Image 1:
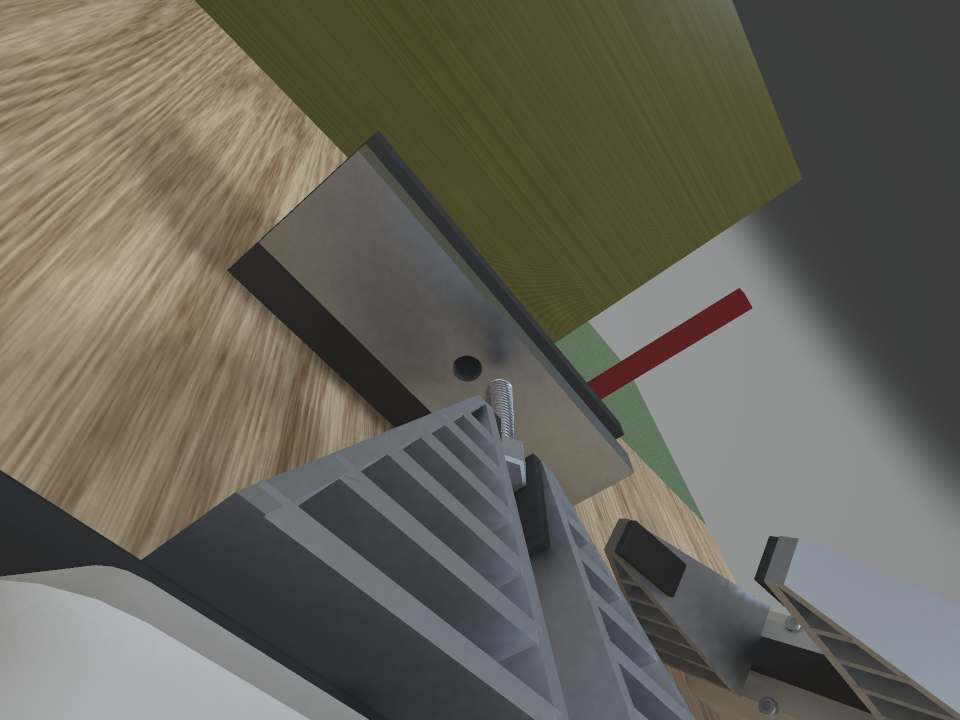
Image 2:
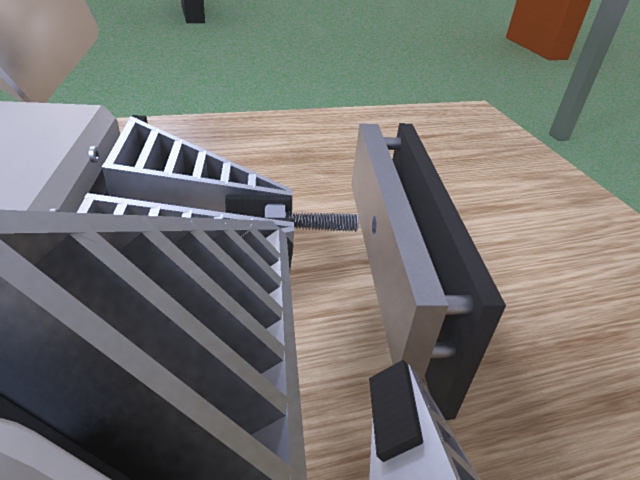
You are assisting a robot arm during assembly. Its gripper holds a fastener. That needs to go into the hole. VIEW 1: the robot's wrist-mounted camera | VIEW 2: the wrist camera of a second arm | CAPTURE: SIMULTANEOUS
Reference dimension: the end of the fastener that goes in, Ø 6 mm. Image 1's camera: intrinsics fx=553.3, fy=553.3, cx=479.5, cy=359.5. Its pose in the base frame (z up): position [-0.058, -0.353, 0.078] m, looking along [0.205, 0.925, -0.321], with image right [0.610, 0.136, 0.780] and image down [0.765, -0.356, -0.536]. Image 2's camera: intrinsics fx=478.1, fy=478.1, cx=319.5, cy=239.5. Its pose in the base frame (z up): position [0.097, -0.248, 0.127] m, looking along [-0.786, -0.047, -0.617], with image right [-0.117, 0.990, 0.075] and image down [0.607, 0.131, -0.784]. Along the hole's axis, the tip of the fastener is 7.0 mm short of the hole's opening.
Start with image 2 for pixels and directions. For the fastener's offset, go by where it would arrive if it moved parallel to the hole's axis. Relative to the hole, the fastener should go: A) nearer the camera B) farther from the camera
B
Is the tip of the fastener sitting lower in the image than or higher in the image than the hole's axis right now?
Higher
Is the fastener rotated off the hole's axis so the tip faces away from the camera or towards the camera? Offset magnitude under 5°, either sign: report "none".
none
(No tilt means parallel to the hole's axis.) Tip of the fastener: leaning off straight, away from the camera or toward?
Toward
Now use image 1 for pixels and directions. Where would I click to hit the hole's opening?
[467, 368]
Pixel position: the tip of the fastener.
[499, 389]
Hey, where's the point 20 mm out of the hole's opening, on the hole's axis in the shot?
[463, 420]
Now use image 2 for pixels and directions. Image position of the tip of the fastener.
[357, 222]
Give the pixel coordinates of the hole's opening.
[374, 225]
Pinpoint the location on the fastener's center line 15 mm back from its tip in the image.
[309, 221]
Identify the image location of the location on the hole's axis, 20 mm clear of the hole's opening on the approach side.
[314, 224]
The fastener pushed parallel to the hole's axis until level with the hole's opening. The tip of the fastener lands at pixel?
[379, 223]
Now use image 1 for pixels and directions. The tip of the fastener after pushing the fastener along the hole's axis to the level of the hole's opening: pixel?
[499, 373]
